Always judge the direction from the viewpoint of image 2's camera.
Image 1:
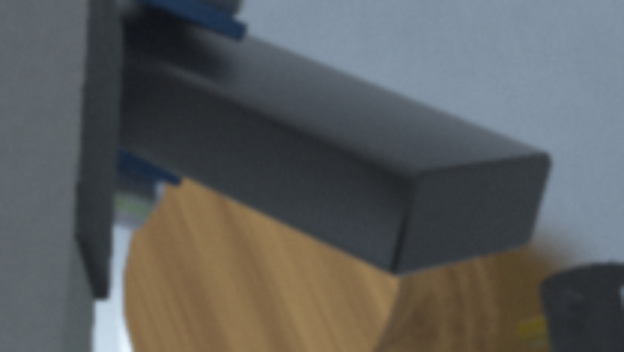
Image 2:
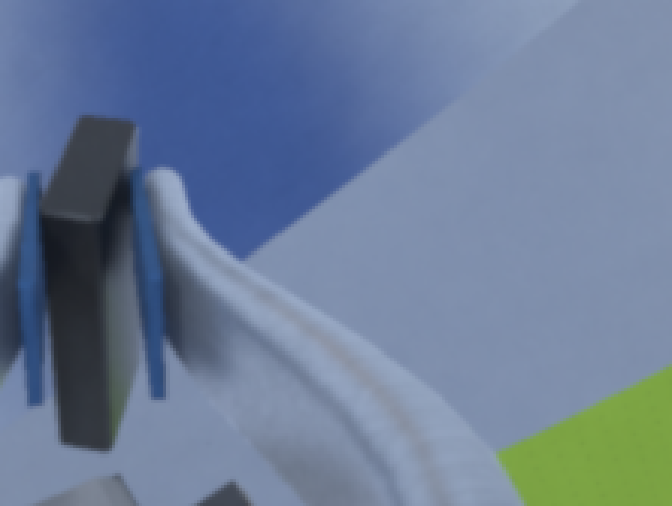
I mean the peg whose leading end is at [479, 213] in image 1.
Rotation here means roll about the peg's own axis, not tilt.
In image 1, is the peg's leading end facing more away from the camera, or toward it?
Toward

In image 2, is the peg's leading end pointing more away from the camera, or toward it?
Away

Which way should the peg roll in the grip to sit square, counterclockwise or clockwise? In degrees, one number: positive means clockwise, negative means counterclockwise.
-17
